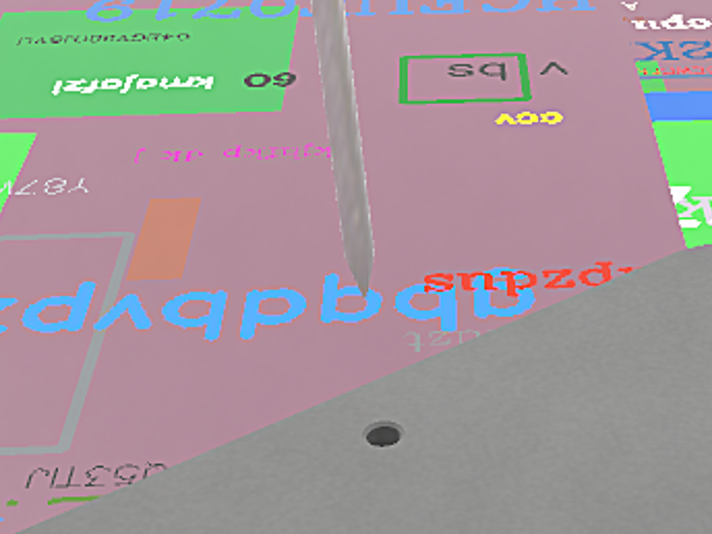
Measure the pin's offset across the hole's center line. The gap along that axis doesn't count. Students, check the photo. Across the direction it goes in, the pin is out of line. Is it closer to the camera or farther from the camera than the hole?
Closer

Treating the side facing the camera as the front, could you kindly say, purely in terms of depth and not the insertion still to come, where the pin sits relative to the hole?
In front of it

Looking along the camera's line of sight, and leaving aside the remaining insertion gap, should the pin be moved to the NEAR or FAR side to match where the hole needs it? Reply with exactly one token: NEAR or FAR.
FAR

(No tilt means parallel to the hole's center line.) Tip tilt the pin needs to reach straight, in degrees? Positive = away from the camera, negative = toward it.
+10°

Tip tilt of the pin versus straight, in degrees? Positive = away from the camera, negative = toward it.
-10°

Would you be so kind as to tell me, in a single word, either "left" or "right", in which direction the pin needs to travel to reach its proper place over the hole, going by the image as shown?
right

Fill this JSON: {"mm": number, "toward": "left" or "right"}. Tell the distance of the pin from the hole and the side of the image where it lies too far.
{"mm": 1, "toward": "left"}

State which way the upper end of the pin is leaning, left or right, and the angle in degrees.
Left, 3 degrees

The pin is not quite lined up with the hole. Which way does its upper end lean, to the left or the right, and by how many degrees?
To the left, 3°
